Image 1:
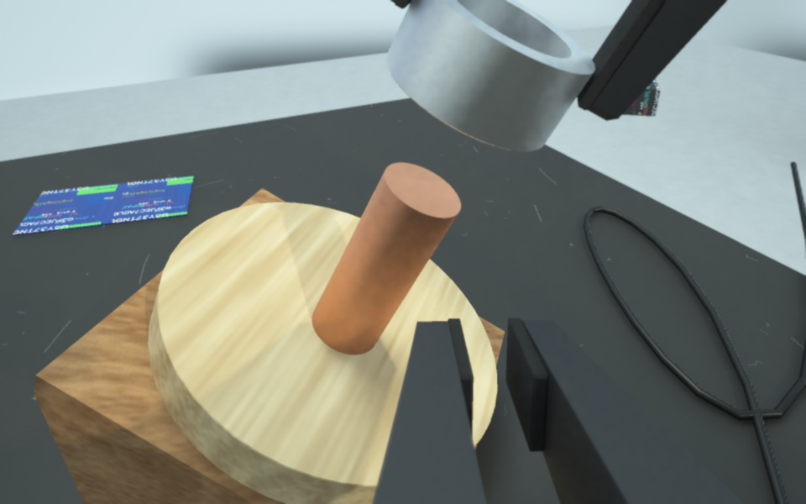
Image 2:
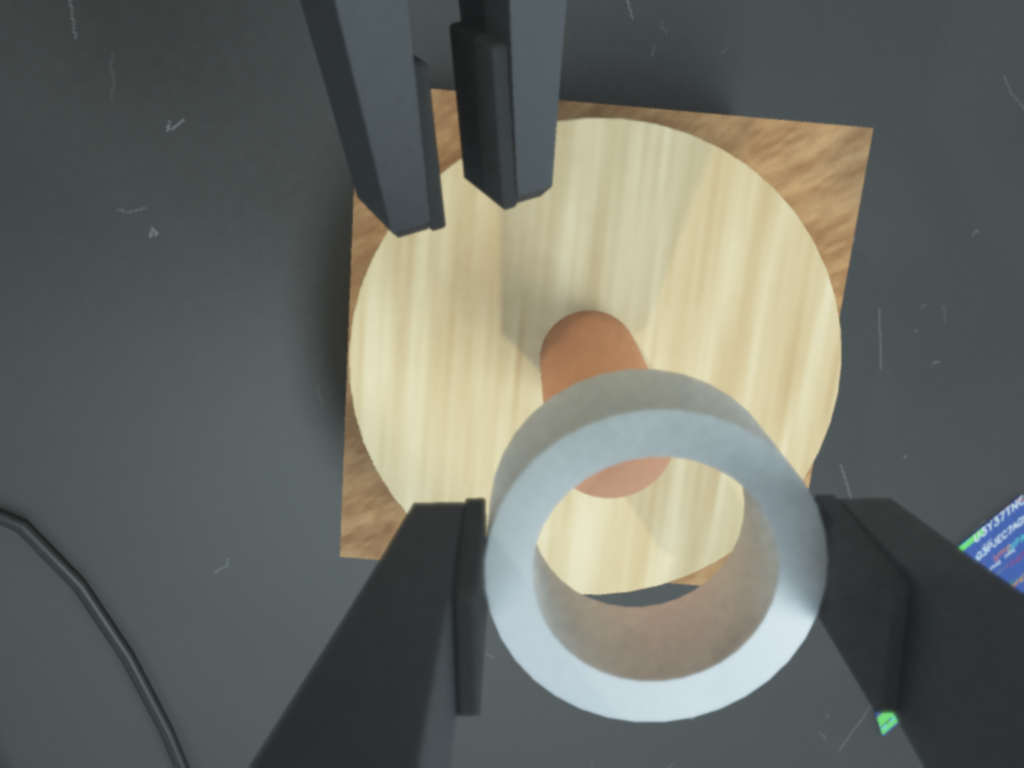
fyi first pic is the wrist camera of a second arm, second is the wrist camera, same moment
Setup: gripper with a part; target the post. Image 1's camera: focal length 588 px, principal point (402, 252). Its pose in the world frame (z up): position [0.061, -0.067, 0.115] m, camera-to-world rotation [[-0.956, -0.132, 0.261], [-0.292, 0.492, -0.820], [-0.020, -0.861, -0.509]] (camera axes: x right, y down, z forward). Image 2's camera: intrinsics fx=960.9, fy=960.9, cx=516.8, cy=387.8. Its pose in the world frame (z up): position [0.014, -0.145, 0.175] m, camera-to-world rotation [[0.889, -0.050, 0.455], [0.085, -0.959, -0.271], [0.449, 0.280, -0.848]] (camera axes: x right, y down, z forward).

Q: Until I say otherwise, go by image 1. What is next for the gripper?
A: It's lined up and straight, so push it straight on.
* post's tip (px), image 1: (423, 189)
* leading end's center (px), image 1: (467, 96)
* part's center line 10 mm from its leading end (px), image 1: (490, 56)
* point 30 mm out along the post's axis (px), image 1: (485, 80)
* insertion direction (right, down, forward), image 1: [-0.42, 0.71, 0.57]
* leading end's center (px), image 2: (637, 511)
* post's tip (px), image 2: (610, 438)
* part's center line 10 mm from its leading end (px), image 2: (646, 542)
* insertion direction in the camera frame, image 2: [0.00, -0.27, 0.96]
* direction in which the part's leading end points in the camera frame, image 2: [0.00, -0.27, 0.96]
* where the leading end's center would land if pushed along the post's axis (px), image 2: (619, 450)
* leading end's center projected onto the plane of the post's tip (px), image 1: (419, 182)
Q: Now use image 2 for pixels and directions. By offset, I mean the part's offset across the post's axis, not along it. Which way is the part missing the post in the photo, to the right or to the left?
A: It's missing it to the right.
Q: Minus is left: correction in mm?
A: -0.8 mm
